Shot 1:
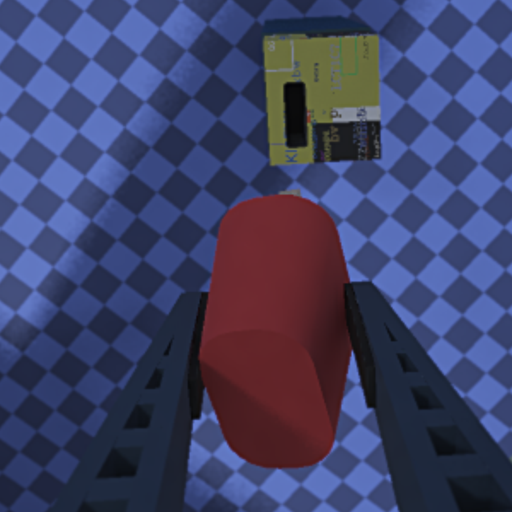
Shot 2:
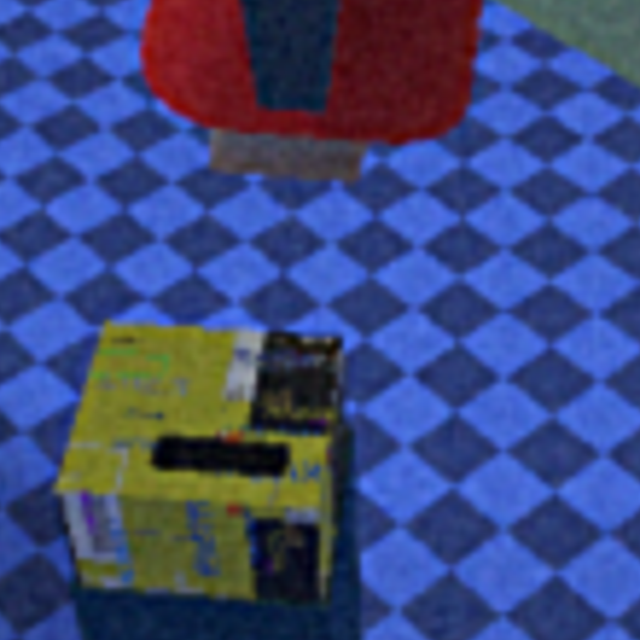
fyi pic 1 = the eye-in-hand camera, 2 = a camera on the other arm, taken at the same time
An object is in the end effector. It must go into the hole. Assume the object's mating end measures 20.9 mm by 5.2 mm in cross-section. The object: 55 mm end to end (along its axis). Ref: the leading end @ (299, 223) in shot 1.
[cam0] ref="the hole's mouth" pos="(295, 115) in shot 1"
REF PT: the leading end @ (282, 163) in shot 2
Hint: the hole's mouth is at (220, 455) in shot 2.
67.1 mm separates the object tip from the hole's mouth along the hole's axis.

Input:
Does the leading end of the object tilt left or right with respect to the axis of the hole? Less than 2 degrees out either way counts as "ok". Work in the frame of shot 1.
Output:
right
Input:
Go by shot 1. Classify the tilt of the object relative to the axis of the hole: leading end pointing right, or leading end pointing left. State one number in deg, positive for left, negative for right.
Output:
-8
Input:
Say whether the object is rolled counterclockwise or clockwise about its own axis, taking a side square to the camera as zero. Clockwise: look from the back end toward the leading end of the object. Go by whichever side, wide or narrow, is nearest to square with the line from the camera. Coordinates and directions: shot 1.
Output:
counterclockwise
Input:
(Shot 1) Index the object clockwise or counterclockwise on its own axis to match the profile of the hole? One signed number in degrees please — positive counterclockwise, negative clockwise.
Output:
-10
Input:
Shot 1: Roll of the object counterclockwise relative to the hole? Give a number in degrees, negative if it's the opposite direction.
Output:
10
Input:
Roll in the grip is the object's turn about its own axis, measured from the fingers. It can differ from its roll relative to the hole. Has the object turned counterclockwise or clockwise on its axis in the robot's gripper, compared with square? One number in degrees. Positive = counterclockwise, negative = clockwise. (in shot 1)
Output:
11
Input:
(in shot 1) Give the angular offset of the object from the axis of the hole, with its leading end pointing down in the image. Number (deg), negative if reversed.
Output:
-13
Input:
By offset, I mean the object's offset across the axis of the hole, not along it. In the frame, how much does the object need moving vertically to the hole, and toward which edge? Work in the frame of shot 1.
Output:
14.6 mm, toward the top edge
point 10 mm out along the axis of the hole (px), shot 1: (296, 121)
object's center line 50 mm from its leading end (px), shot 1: (271, 380)
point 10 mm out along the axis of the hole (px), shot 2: (215, 416)
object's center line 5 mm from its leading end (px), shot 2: (288, 140)
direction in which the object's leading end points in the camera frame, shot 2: [-0.16, 0.57, 0.80]
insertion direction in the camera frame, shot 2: [0.04, 0.71, 0.70]
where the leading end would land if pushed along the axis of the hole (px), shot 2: (304, 471)
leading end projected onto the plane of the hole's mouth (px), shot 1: (291, 155)
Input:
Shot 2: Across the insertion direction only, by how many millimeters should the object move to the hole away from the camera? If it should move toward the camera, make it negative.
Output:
+5.2 mm
